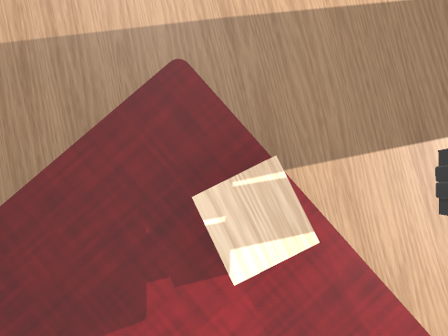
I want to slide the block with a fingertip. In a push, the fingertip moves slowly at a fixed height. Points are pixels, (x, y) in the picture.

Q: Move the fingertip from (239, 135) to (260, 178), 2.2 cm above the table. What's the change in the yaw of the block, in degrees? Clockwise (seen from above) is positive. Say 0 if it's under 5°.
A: 18
